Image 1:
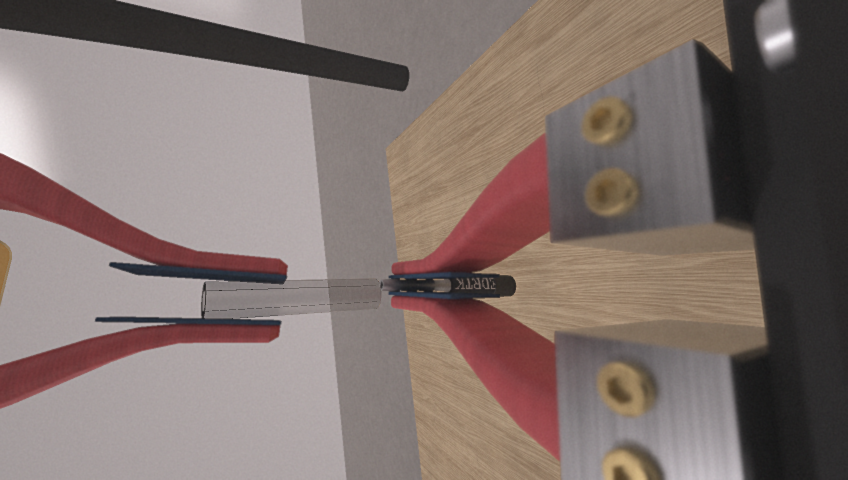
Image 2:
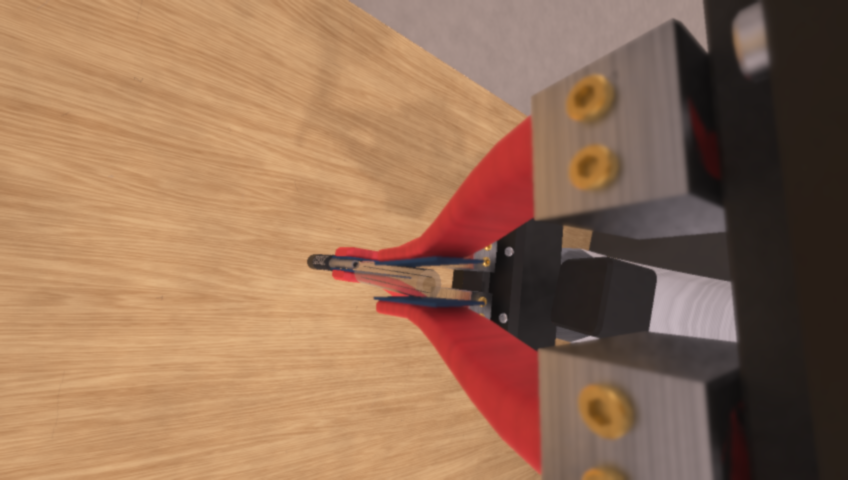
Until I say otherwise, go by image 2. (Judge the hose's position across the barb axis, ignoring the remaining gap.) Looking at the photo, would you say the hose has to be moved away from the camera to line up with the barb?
No
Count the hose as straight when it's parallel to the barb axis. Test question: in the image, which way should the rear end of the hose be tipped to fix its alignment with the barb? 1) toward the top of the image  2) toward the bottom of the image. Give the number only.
1
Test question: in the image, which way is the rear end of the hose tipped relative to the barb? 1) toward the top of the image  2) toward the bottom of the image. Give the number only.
2
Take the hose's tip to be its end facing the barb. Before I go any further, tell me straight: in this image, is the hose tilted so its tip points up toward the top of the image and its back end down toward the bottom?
Yes
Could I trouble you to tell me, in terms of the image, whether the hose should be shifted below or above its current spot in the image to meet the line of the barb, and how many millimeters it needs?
Above, 2 mm
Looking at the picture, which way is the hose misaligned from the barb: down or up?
Down
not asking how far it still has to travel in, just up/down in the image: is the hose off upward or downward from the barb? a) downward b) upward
a
